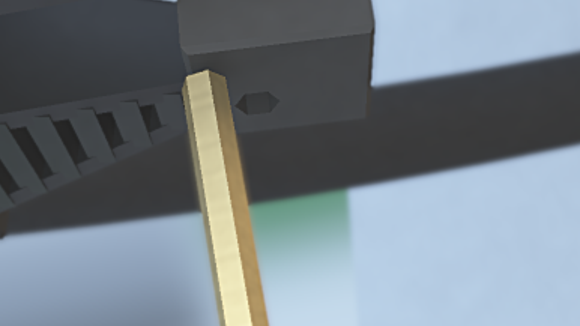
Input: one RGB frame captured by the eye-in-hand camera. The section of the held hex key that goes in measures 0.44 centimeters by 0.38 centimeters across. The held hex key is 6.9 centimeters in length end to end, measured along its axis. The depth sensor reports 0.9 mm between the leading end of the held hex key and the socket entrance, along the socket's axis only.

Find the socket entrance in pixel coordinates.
[257, 103]
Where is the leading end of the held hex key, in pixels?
[203, 81]
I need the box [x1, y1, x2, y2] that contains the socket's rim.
[235, 91, 278, 114]
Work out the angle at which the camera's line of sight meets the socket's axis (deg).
58 deg
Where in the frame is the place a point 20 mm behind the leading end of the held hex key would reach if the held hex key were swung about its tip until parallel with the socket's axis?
[219, 276]
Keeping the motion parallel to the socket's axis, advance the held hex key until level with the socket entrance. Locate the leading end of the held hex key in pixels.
[202, 72]
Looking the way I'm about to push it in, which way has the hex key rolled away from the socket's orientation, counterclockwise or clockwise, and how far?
Counterclockwise, 12°.
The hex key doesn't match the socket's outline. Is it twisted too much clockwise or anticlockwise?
anticlockwise
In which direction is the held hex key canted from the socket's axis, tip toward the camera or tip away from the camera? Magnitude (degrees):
0 deg
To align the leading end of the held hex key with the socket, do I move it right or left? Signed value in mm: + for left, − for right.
-5.1
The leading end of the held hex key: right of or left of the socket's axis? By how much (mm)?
Left, 5.1 mm
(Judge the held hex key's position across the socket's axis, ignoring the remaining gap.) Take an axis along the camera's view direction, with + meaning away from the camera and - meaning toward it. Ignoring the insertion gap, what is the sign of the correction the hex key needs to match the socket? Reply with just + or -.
+
